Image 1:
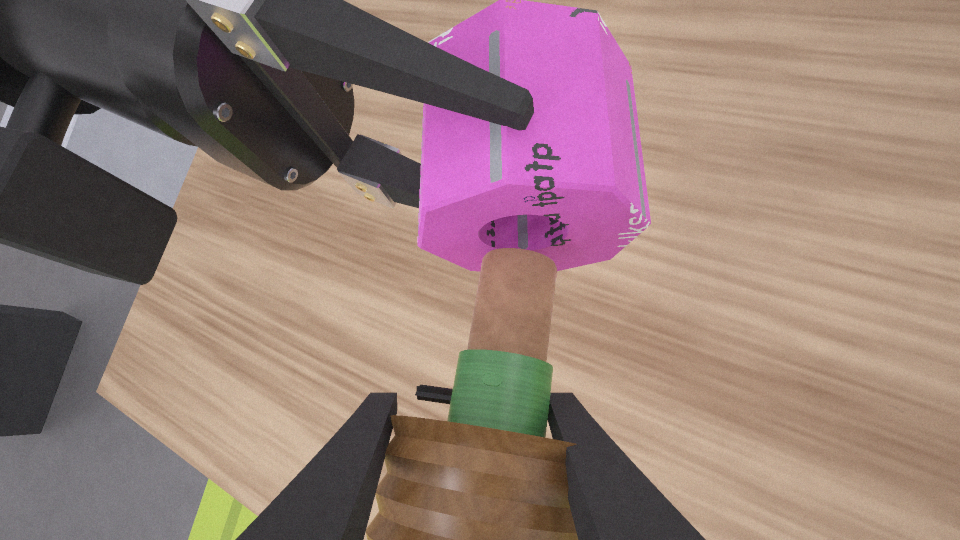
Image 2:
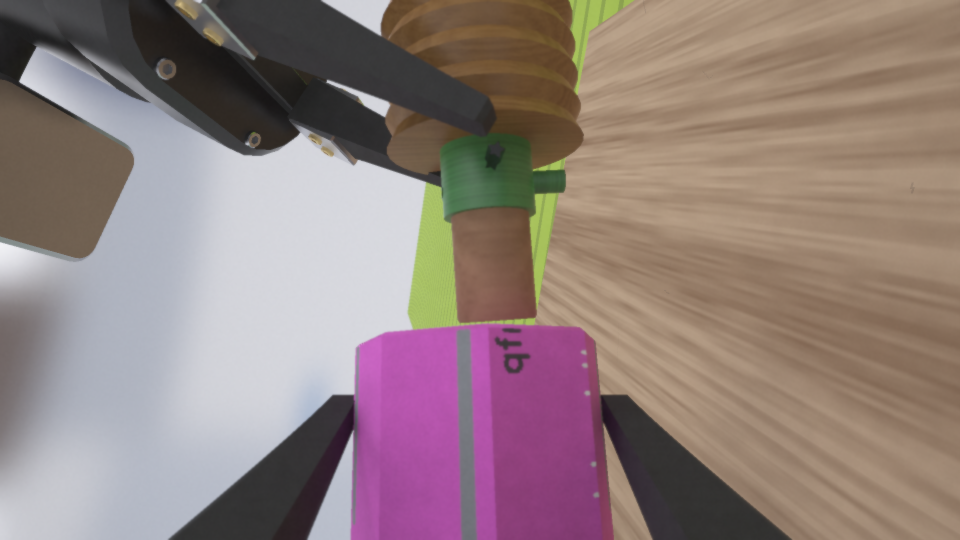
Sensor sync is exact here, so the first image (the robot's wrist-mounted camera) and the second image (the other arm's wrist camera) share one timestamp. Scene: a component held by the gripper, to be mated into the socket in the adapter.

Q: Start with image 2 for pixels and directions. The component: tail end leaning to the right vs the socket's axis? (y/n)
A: no

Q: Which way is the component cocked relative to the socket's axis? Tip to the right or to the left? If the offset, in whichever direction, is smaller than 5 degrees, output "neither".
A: neither

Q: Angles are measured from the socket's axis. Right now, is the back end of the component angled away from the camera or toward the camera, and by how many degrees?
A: Toward the camera, 9 degrees

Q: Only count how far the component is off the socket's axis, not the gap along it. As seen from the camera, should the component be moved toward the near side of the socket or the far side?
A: far

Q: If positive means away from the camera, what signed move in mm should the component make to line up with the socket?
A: +1.5 mm

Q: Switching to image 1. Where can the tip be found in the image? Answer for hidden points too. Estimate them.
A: (519, 262)

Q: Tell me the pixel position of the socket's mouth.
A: (523, 234)

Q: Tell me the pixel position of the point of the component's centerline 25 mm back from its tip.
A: (505, 360)

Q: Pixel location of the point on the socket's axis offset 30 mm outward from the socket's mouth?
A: (527, 359)

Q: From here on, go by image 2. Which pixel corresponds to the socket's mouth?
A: (465, 340)

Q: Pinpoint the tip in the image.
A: (497, 320)

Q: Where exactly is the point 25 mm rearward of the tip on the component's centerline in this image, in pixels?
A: (490, 216)

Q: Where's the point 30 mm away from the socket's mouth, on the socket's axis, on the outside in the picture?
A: (461, 221)

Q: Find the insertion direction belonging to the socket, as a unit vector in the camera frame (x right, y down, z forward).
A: [0.04, 0.97, -0.25]

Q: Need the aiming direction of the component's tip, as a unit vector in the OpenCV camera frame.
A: [0.07, 0.99, -0.10]

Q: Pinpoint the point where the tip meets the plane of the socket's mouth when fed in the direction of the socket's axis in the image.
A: (498, 338)

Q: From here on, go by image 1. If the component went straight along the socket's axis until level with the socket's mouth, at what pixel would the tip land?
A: (519, 246)

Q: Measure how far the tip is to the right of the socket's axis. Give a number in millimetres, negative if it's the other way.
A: -1.0

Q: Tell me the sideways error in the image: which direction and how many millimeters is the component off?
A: Left, 1.0 mm
